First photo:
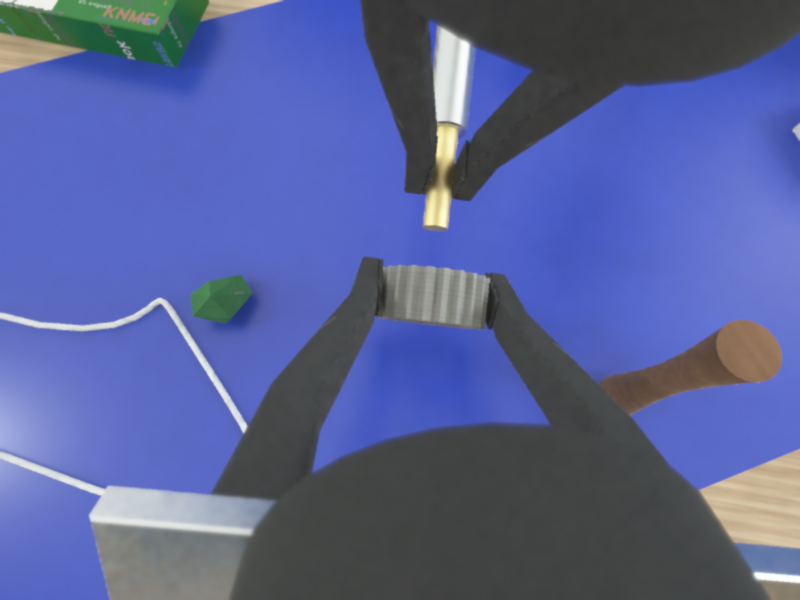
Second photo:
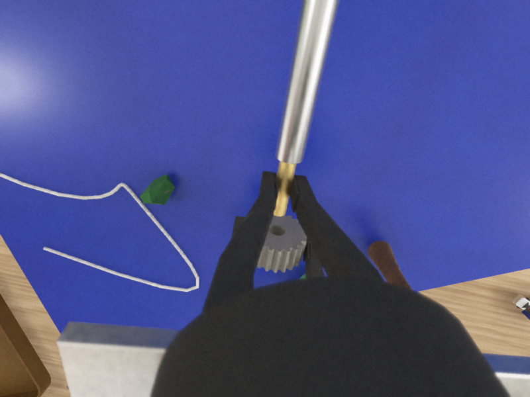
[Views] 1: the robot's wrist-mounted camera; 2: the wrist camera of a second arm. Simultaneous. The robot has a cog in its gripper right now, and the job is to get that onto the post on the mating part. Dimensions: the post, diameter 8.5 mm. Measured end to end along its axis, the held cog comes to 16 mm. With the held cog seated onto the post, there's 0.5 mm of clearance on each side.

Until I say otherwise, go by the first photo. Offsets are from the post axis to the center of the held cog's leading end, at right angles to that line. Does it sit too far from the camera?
Yes.

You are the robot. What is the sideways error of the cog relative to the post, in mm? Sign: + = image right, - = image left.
+1.9 mm

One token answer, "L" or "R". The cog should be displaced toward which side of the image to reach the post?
L
